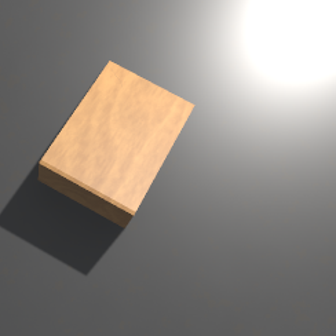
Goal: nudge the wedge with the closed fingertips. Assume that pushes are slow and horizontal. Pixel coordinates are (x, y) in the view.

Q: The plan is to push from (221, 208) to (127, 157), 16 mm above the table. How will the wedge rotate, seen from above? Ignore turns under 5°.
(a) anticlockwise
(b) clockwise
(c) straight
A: c

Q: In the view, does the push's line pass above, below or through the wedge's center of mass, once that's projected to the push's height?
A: Through it

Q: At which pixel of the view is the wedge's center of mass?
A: (109, 153)

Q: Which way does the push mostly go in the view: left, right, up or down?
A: left
